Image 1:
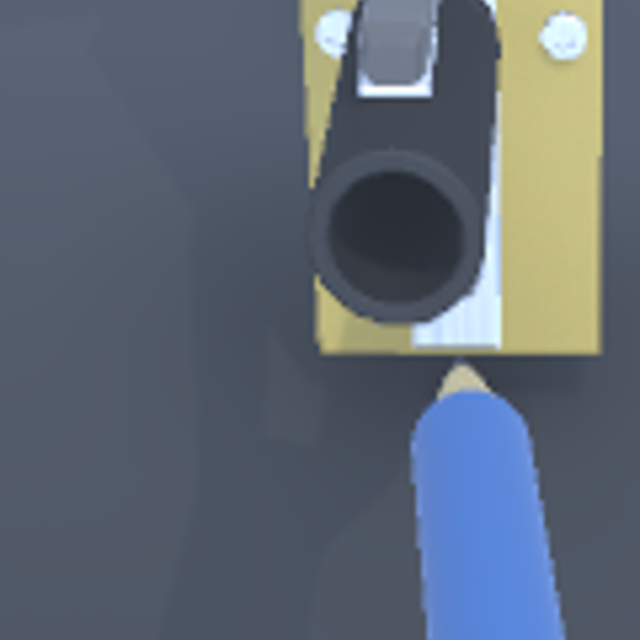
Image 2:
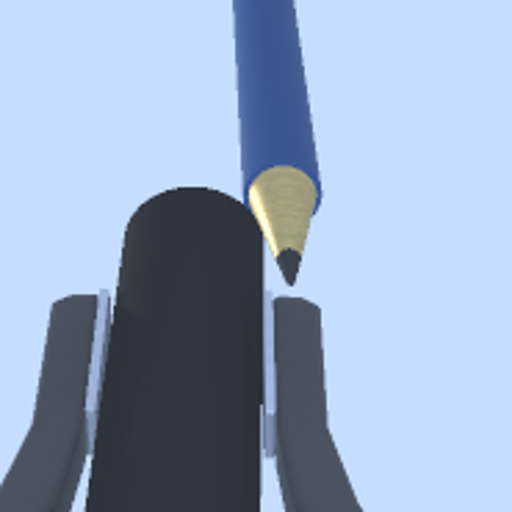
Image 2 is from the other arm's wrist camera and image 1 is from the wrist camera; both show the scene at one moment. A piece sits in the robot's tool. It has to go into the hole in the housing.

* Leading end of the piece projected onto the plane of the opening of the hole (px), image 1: [459, 361]
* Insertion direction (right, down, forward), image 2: [-0.03, 0.58, -0.81]
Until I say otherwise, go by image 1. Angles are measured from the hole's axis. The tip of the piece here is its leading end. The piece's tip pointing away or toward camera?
away
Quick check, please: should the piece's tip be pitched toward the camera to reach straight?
Yes
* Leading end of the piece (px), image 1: [459, 362]
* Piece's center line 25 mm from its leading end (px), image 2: [279, 166]
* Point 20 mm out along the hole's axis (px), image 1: [380, 341]
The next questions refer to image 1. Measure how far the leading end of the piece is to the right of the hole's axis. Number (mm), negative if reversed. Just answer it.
6.0
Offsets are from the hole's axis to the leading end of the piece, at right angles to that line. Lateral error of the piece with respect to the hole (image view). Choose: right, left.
Right
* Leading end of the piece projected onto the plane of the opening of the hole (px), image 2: [290, 283]
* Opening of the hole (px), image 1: [395, 240]
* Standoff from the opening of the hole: 0.2 mm
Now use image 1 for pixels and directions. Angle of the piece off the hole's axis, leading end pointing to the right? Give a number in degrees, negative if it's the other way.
-4
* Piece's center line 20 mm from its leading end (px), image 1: [472, 458]
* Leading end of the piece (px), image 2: [290, 282]
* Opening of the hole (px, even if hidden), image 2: [194, 242]
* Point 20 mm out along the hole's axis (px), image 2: [202, 137]
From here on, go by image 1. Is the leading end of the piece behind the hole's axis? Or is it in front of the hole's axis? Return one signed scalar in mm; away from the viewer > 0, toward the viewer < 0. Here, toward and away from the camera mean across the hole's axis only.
8.9
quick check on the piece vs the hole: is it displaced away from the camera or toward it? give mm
away from the camera, 8.9 mm
